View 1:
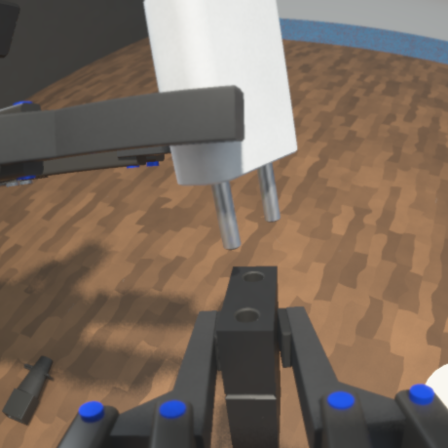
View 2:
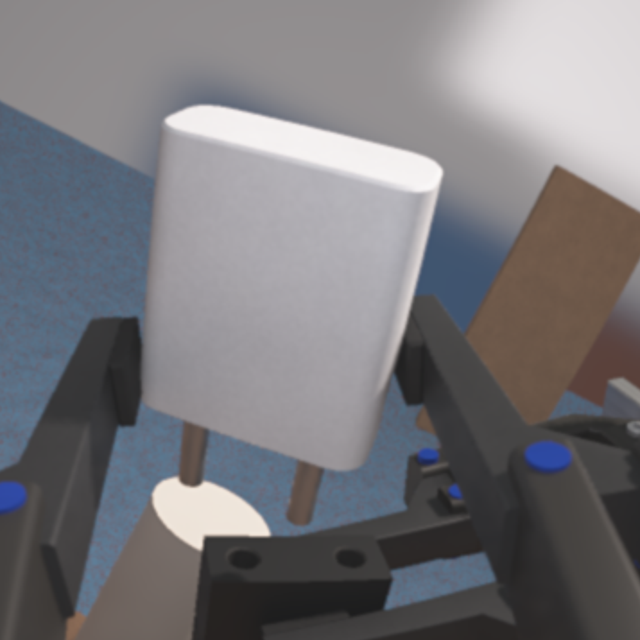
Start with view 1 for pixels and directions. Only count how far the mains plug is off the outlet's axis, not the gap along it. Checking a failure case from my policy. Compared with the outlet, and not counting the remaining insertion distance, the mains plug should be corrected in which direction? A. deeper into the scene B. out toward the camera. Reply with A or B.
B

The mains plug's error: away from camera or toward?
Away from the camera.

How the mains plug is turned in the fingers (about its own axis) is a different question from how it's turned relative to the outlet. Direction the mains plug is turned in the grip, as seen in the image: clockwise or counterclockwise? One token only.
clockwise

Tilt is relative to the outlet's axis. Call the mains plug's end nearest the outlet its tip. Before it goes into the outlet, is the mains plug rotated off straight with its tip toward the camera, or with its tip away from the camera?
It's rotated with its tip toward the camera.

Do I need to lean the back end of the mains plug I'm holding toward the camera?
Yes.

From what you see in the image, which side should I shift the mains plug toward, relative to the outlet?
The left

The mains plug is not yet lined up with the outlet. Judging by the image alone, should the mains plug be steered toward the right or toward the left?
Toward the left

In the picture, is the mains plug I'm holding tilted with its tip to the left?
No

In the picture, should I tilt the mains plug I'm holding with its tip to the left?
Yes

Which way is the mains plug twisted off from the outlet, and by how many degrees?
Clockwise, 29°

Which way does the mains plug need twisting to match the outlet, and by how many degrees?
Counterclockwise, 29°
